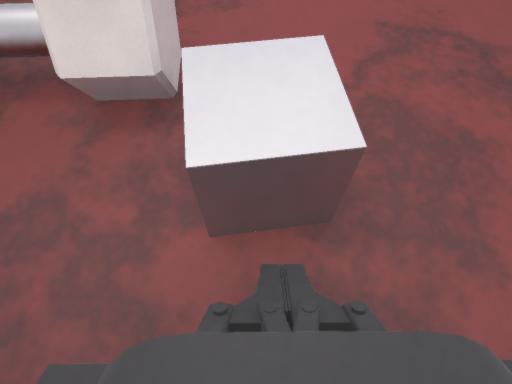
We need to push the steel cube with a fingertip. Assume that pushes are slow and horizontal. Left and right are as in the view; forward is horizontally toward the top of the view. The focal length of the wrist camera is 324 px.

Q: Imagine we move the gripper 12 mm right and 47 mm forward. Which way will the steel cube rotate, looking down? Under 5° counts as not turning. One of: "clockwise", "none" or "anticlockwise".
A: anticlockwise

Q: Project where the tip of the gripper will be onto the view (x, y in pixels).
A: (302, 175)

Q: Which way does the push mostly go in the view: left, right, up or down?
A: up

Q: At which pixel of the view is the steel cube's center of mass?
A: (262, 142)
